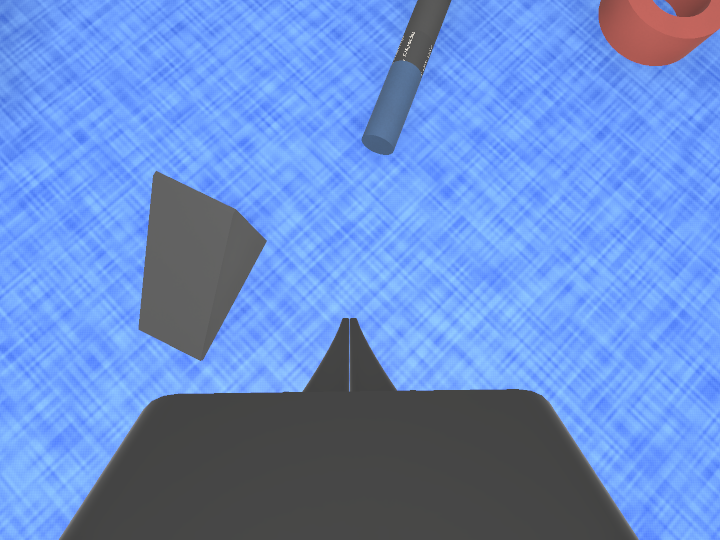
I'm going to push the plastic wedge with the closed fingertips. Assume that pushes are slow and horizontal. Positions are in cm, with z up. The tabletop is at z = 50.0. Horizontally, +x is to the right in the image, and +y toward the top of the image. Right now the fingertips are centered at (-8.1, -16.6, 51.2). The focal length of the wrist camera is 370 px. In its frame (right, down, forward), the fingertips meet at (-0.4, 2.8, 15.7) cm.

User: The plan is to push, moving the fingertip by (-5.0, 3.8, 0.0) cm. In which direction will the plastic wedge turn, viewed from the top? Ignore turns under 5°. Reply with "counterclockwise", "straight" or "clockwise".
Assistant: counterclockwise

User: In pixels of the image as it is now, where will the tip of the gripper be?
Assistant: (234, 246)

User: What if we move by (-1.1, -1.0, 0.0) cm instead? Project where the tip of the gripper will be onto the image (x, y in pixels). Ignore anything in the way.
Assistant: (323, 358)
